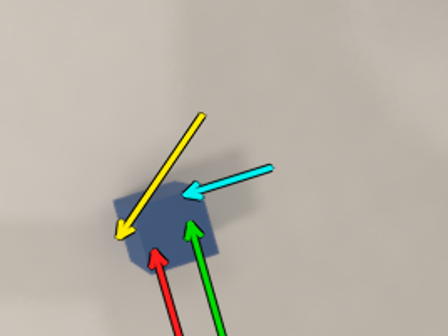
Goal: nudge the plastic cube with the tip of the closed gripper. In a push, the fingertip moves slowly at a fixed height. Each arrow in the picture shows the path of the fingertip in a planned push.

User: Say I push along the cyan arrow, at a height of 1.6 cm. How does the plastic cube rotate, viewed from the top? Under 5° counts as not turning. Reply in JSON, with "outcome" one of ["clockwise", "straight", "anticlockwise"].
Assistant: {"outcome": "anticlockwise"}
